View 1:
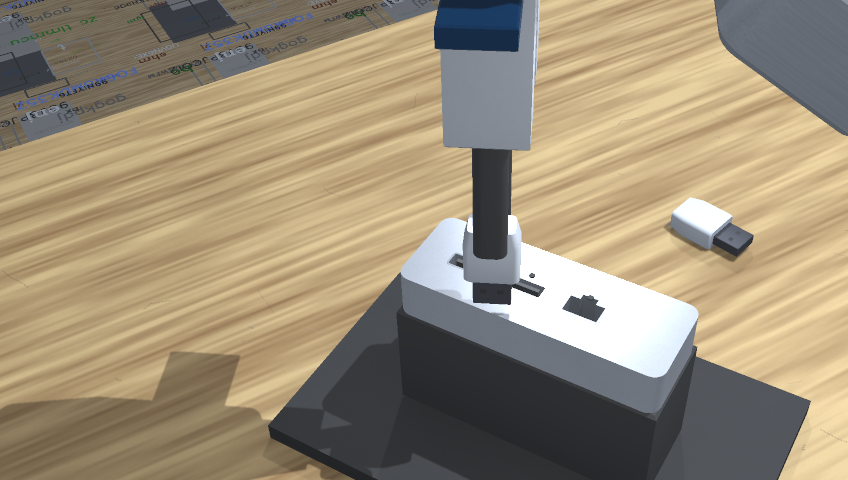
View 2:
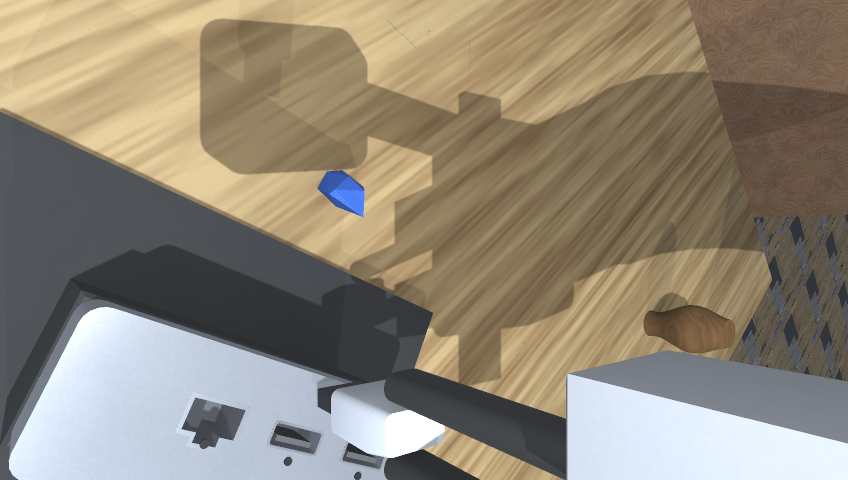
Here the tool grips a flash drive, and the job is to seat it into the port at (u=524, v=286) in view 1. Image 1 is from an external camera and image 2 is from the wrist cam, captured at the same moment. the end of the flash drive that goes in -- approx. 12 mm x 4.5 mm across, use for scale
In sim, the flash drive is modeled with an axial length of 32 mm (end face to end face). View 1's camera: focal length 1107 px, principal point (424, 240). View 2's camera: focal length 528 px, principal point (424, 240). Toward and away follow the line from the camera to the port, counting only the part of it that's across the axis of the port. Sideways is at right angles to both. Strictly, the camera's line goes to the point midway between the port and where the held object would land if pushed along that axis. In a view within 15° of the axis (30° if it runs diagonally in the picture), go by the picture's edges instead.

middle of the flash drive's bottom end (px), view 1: (492, 299)
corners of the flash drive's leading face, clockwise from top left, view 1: (473, 293), (511, 295), (510, 305), (472, 303)
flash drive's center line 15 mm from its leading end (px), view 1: (492, 265)
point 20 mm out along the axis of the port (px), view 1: (526, 240)
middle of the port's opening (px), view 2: (296, 438)
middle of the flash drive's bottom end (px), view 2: (339, 393)
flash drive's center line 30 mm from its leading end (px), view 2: (409, 426)
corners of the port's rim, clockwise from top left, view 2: (277, 422), (322, 433), (314, 454), (268, 444)
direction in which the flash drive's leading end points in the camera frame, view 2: [-0.60, 0.01, 0.80]
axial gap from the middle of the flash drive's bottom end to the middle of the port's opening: 3 mm
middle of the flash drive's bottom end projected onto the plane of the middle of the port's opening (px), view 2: (332, 390)
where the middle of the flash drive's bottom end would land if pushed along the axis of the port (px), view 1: (492, 306)

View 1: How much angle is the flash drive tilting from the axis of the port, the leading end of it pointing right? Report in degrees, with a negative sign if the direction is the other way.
0.3

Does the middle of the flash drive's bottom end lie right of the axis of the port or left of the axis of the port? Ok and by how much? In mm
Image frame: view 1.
left, 10 mm

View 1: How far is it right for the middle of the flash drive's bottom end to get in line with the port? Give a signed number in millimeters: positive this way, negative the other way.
10

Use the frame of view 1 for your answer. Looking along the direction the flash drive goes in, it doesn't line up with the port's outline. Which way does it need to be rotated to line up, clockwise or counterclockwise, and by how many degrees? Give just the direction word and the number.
clockwise 24.2

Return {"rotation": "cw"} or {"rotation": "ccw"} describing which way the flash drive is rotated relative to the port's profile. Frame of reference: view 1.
{"rotation": "ccw"}

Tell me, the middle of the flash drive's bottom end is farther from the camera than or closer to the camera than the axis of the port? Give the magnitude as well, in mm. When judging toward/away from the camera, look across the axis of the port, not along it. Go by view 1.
closer, 10 mm

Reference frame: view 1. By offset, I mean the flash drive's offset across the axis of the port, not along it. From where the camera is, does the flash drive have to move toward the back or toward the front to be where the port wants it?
back
